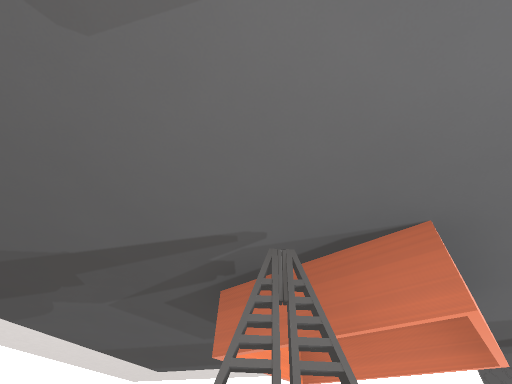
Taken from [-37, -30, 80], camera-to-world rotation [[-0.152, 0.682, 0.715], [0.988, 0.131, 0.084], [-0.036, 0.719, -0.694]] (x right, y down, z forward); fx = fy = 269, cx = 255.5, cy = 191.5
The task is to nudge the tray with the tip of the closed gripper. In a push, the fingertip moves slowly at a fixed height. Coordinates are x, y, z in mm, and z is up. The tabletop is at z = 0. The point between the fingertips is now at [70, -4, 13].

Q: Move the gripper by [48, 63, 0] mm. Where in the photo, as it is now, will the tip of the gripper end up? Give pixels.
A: [364, 304]

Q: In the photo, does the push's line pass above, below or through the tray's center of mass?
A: Above it

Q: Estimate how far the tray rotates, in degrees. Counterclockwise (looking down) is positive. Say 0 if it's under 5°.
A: -27

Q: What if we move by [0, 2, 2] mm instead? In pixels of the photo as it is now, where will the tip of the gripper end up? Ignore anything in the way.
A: [286, 256]

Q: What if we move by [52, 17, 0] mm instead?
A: [290, 299]

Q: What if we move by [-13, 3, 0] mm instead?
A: [295, 238]

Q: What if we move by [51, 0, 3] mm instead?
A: [263, 301]
